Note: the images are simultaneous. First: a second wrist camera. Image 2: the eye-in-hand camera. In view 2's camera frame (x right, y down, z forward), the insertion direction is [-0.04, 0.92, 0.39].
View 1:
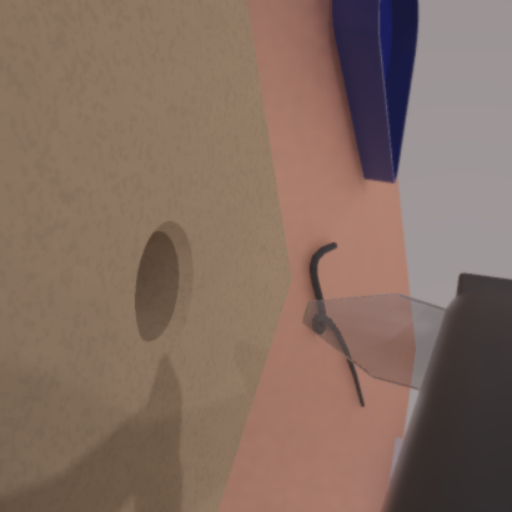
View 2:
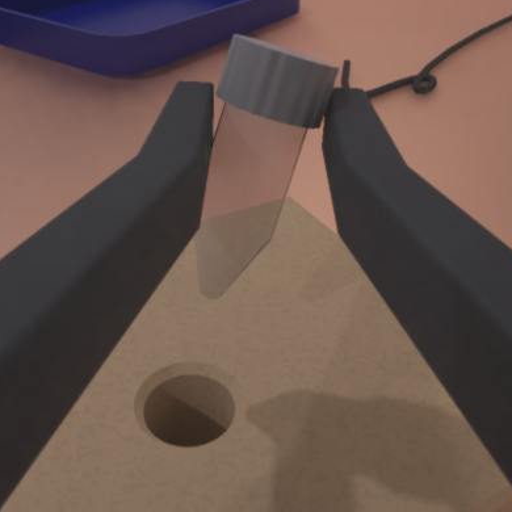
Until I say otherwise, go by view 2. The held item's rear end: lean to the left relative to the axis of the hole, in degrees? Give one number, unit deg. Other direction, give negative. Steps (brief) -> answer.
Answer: Tip at (209, 293)
30 mm back along its center line: (266, 116)
If it were straight, that would be at (212, 121)
The difference has a component of 55.5 px to the right
At about 6.76 px/mm, that's 55.5 / 6.76 = 8.2 mm
Its rear end leans asin(8.2 / 30) = 16° that way, so its tip points to the left
So: -16

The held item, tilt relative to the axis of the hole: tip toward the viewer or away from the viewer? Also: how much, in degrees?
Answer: Toward, 13°

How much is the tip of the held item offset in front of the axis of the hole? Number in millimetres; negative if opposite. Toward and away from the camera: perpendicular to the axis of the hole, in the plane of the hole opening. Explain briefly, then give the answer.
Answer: View 2: tip at (209, 293), hole at (189, 401)
View 1: tip at (305, 312), hole at (167, 288)
Let g be the gap along the axis, d the offset away from view 2's camera, and s the offset to the right in view 2
s ≈ 3.0 mm
In view 2 it looks 15.7 mm out along the axis: 0.7 g + 0.72 d - 0.01 s = 15.7
In view 1 it looks 18.5 mm out along the axis: 0.92 g + 0.35 d + 0.16 s = 18.5
Solving: g = 17.9 mm, d = 4.5 mm
So: -4.5
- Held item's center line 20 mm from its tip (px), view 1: (432, 349)
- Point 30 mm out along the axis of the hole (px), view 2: (190, 246)
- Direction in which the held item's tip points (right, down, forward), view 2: [-0.30, 0.94, 0.15]
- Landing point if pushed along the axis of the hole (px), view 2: (208, 379)
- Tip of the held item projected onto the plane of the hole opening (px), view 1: (182, 295)

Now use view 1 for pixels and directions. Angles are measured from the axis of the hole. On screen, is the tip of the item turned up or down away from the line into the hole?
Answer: up

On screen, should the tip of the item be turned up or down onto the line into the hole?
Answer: down
